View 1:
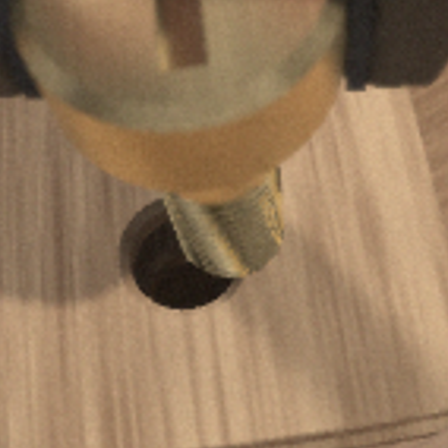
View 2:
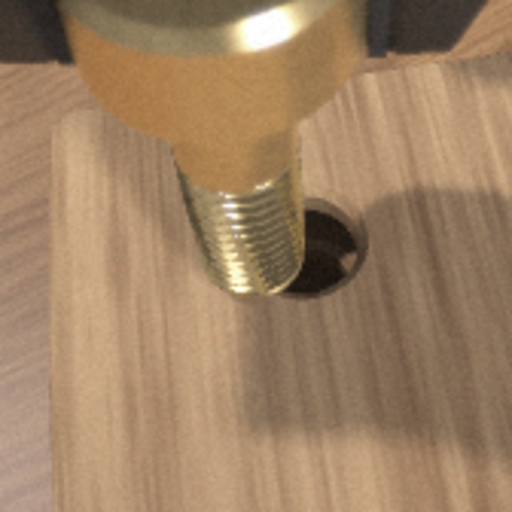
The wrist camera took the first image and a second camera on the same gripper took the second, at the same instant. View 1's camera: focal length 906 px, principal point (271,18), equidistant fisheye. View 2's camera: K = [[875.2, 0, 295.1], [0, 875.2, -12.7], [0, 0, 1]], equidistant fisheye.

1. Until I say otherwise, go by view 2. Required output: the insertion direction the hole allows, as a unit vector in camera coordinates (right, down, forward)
[0.04, 0.68, 0.74]
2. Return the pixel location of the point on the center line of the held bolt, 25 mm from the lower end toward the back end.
(238,163)
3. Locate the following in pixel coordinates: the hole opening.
(302,239)
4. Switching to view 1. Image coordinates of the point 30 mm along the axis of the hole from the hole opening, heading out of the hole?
(153,166)
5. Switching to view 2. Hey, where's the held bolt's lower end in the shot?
(252,253)
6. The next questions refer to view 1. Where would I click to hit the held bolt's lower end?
(232,230)
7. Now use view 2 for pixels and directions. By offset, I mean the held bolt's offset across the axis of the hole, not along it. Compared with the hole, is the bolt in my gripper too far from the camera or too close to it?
It's too close to the camera.
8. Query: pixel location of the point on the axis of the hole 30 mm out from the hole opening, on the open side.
(295,133)
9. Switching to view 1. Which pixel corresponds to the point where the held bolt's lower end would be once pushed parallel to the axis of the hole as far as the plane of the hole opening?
(232,234)
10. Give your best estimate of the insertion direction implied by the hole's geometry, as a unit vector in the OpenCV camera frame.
[0.03, 0.58, 0.82]
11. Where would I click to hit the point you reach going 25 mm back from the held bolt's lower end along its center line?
(216,162)
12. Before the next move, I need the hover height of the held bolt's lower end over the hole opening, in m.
0.0015
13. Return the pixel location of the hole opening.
(183,253)
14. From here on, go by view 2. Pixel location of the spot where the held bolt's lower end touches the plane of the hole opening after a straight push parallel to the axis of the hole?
(253,258)
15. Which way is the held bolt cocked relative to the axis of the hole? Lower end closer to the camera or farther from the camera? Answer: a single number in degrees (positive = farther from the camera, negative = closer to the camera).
-1.8
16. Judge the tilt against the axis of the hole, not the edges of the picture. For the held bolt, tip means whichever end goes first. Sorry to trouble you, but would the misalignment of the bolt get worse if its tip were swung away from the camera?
No
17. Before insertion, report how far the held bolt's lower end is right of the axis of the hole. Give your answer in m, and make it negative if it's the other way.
-0.0078
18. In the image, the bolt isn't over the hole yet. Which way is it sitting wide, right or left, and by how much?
Left, 7.8 mm
